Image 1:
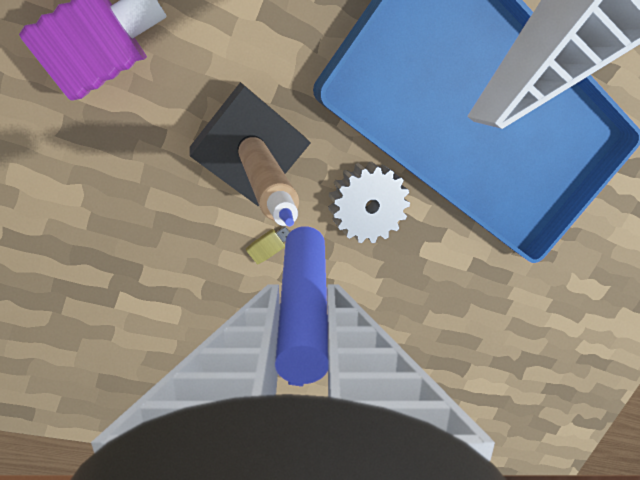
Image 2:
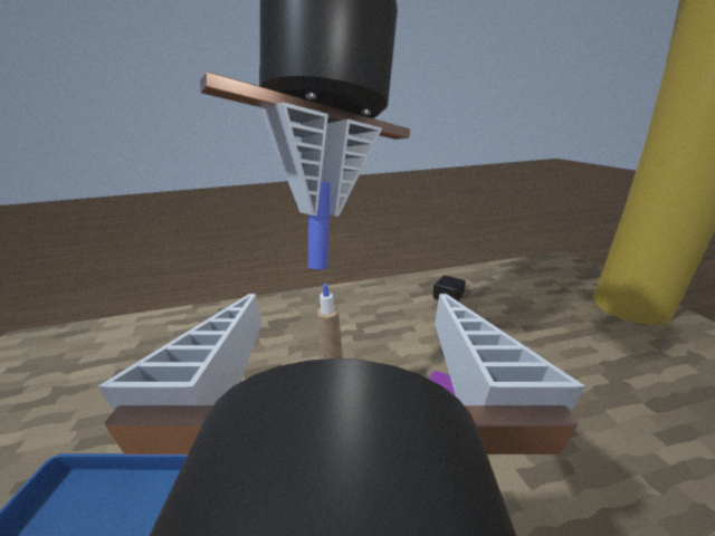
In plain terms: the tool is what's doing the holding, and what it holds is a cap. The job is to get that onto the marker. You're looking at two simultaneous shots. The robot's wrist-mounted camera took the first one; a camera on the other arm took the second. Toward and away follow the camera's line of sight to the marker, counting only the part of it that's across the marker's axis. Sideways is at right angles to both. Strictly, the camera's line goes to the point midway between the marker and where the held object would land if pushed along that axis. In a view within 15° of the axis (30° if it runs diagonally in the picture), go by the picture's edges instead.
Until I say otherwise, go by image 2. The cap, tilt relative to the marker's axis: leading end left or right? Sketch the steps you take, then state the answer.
Leading end at (318, 267)
30 mm back along its center line: (318, 218)
If it were straight, that would be at (312, 221)
The difference has a component of 6.4 px right
At about 1.7 px/mm, that's 6.4 / 1.7 = 3.8 mm
Its tail end leans asin(3.8 / 30) = 7° that way, so its leading end points left
=> left
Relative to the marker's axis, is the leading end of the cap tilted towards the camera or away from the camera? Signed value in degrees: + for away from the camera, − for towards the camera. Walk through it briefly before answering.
If it were straight, the cap would be seen about 63° from end-on
It's seen about 78° from end-on
Its tail end leans 78 - 63 = 15° away from the camera, so its leading end points towards the camera
=> -15
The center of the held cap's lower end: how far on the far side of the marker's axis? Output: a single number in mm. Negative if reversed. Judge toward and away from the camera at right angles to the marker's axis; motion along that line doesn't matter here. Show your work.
Image 2: leading end at (318, 267), marker at (325, 284)
Image 1: leading end at (305, 242), marker at (289, 222)
Let g be the gap along the axis, d the offset away from image 2's camera, and s the offset to the right in image 2
s ≈ -3.2 mm
In image 2 it looks 11.4 mm out along the axis: 0.87 g + 0.5 d = 11.4
In image 1 it looks 1.3 mm across the axis (right is positive): -0.77 d - 0.63 s = 1.3
Solving: g = 12.6 mm, d = 0.9 mm
=> 0.9
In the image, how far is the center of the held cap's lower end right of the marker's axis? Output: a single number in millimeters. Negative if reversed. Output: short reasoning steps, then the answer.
Leading end at (318, 267), marker at (325, 284)
Gap along the axis ≈ 12.6 mm
Pushed straight on, it lands at (320, 284)
Its miss has a component of 4.9 px left
Scale that way ≈ 1.56 px/mm
Offset = 4.9 / 1.56 = 3.1 mm
=> -3.1
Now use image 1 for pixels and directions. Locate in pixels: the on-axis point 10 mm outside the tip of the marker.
(295, 233)
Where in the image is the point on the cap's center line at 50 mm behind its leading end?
(302, 361)
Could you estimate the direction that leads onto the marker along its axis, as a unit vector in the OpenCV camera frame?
[-0.23, -0.38, 0.89]
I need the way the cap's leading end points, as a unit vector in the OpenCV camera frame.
[-0.01, -0.53, 0.85]
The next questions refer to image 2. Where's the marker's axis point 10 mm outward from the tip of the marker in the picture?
(323, 271)
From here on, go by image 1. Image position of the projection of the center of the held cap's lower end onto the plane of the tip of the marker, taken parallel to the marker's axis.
(297, 228)
